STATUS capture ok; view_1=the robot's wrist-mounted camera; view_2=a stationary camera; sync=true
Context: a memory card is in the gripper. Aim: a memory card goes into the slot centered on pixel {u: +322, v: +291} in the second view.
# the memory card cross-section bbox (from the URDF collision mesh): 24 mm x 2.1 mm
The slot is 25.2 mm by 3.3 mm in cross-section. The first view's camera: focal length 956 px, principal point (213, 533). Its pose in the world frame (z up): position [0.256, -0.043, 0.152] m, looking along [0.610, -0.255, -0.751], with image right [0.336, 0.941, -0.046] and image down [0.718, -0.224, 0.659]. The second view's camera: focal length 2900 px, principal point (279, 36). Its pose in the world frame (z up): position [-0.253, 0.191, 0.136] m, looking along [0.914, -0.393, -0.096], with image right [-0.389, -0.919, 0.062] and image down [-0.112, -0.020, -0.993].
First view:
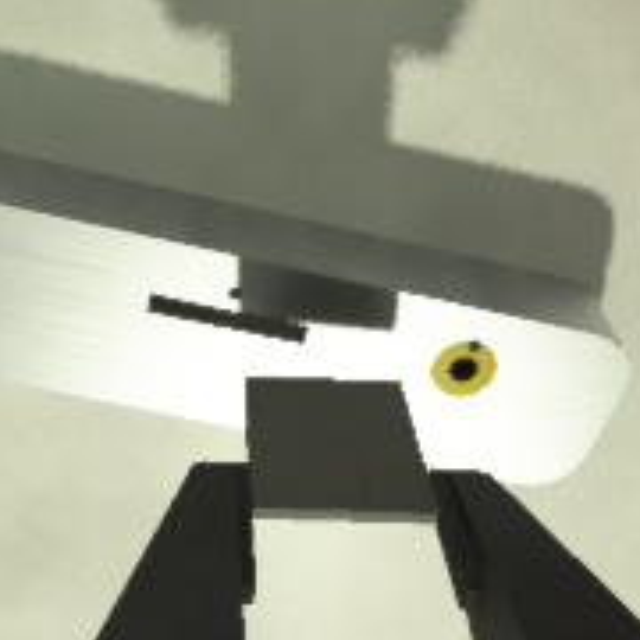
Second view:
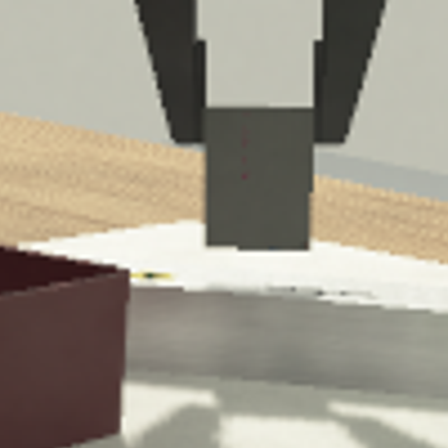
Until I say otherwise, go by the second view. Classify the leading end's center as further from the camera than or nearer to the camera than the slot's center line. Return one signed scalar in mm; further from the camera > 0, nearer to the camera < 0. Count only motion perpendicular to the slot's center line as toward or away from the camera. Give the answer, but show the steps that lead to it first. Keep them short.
The second view: leading end at (257, 249), slot at (322, 291)
The first view: leading end at (321, 382), slot at (228, 319)
Let g be the gap along the axis, d the offset away from the second view's camera, and s the offset to the right in the second view
s ≈ -15.0 mm
In the second view it looks 8.4 mm out along the axis: 0.98 g + 0.18 d = 8.4
In the first view it looks 8.4 mm out along the axis: 0.48 g + 0.88 d - 0.02 s = 8.4
Solving: g = 7.6 mm, d = 5.0 mm
So: 5.0

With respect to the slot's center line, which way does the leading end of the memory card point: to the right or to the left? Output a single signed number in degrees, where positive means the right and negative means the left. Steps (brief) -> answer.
Leading end at (257, 249)
30 mm back along its center line: (259, 115)
If it were straight, that would be at (266, 115)
The difference has a component of 7.0 px to the left
At about 4.51 px/mm, that's 7.0 / 4.51 = 1.6 mm
Its rear end leans asin(1.6 / 30) = 3° that way, so its leading end points to the right
So: 3

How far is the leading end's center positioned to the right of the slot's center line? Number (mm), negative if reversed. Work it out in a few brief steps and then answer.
Leading end at (257, 249), slot at (322, 291)
Gap along the axis ≈ 7.7 mm
Pushed straight in, it lands at (255, 283)
Its miss has a component of 67.5 px to the left
Scale that way ≈ 4.5 px/mm
Offset = 67.5 / 4.5 = 15.0 mm
So: -15.0

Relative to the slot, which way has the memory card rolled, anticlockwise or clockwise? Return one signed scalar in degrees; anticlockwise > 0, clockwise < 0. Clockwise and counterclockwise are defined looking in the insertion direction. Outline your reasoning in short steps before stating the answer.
Across its leading end, its midline runs from (203, 248) to (311, 249)
Matched to the slot, that would run from (204, 247) to (311, 251)
So it's rolled about 9° anticlockwise
So: 9

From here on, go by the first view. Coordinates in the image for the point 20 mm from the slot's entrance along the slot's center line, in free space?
(223, 390)

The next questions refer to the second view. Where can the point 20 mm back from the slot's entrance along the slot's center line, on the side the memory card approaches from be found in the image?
(328, 202)

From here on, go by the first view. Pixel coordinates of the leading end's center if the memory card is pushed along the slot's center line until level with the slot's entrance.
(319, 356)

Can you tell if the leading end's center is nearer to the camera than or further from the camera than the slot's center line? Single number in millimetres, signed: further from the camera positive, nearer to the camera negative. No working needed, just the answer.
6.8

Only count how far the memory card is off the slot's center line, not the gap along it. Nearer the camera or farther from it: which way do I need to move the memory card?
Nearer the camera.
